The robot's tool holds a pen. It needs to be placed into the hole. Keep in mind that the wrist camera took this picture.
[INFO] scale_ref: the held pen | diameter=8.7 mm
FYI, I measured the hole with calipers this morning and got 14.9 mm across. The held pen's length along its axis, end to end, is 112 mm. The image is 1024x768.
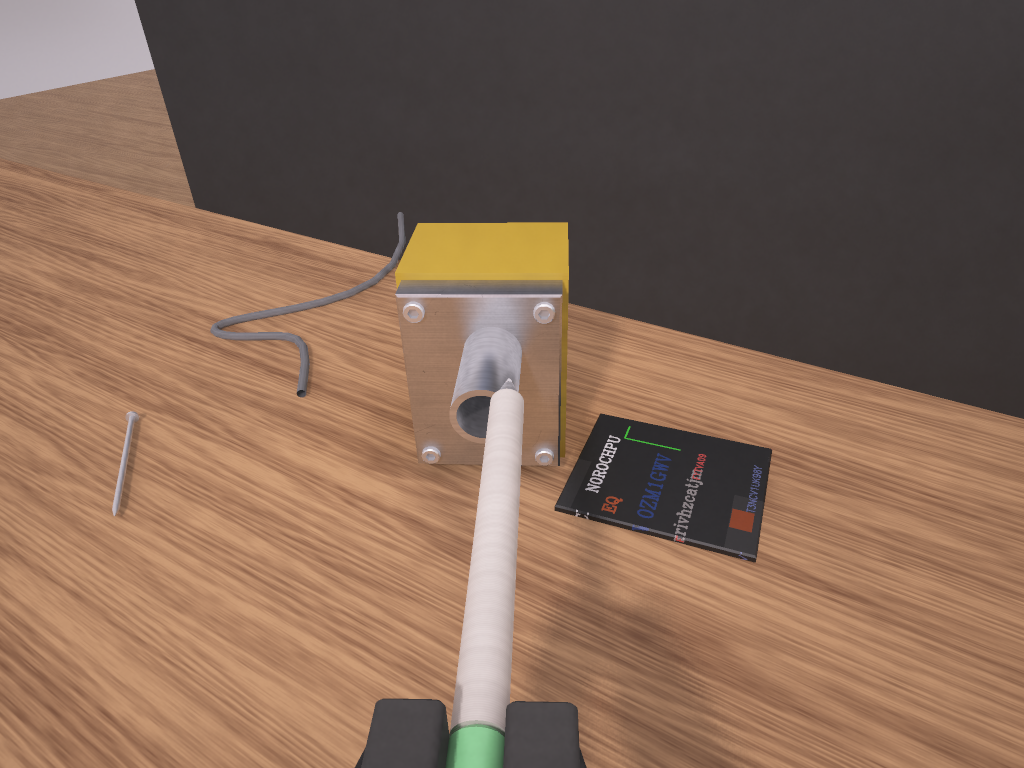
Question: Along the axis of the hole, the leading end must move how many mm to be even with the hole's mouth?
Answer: 0.2 mm
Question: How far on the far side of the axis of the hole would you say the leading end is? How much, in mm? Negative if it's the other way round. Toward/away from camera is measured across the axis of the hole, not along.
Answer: -14.0
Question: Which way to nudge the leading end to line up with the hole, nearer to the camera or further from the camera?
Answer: Further
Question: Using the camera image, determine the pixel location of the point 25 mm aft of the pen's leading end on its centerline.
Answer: (504, 434)
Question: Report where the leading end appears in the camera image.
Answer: (509, 379)
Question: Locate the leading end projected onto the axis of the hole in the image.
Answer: (482, 417)
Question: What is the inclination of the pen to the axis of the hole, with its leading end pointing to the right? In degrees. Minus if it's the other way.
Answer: -1
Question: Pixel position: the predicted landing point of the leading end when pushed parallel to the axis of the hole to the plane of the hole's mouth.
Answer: (509, 379)
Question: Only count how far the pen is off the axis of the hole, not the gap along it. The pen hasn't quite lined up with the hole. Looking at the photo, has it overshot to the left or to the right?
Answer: It has overshot to the right.
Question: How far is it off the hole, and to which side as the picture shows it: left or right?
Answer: 5.9 mm to the right
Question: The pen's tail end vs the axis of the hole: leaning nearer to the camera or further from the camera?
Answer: Nearer
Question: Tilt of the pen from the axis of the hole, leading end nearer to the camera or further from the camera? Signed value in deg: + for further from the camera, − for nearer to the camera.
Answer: 2
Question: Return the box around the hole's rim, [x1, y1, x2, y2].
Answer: [456, 395, 508, 438]
